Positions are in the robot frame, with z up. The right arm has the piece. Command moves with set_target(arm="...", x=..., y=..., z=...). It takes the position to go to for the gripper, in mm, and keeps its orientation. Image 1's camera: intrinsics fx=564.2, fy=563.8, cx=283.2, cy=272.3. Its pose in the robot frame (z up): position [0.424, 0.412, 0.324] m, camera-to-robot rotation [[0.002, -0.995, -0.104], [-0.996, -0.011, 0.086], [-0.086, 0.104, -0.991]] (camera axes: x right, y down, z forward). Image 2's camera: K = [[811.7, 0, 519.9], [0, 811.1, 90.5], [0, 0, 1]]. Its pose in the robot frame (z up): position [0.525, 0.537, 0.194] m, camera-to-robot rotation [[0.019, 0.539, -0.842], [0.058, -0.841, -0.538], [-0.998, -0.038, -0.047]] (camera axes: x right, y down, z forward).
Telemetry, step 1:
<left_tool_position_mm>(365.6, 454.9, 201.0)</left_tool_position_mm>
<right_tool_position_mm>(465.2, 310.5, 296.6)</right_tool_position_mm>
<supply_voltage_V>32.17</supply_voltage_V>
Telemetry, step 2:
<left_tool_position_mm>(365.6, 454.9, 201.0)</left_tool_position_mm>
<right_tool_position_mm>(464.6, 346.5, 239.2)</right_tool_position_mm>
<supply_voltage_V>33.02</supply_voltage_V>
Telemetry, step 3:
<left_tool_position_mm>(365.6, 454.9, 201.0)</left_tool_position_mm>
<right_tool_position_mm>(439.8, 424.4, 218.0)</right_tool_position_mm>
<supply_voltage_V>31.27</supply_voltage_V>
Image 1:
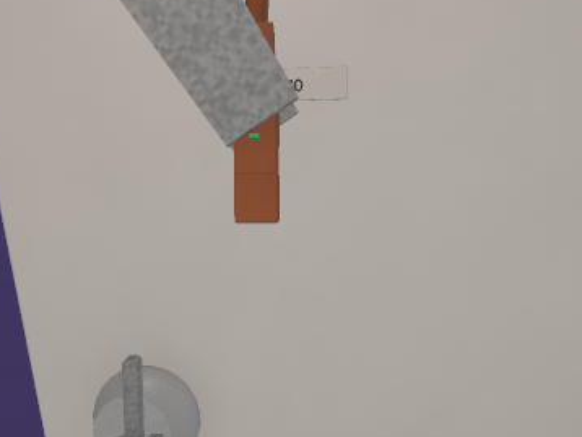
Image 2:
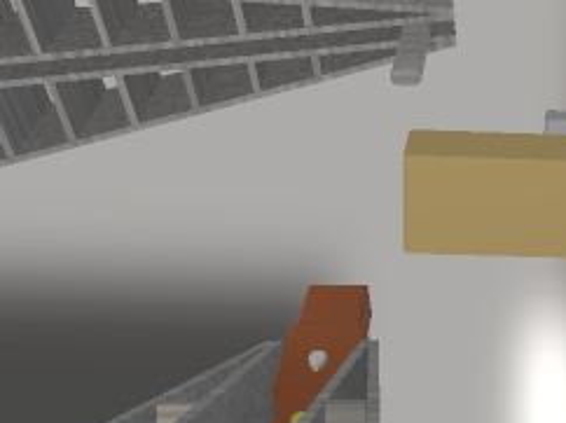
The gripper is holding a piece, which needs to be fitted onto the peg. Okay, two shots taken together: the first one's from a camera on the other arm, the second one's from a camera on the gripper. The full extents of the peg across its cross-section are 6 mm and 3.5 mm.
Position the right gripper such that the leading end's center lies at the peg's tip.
set_target(arm="right", x=410.7, y=453.0, z=208.9)
